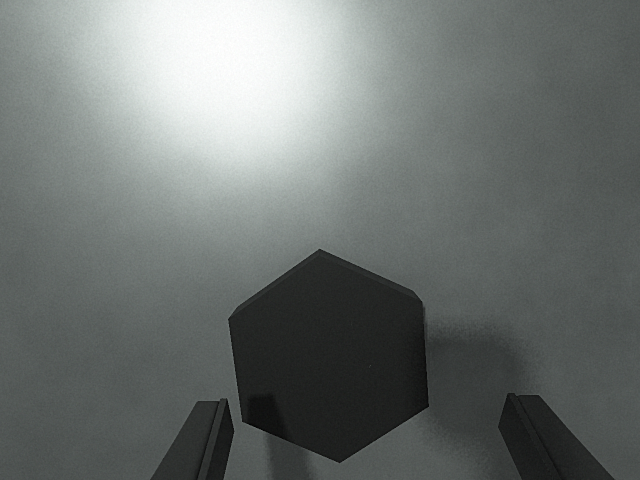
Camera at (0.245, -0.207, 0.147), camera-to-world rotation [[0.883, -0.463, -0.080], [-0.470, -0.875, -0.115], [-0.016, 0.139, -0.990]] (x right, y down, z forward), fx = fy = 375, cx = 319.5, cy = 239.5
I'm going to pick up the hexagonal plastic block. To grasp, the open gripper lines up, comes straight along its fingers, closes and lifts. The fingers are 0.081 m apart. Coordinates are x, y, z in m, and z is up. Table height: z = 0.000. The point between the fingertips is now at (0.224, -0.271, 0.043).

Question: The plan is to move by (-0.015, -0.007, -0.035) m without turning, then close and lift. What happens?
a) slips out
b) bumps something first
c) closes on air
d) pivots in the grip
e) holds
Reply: e
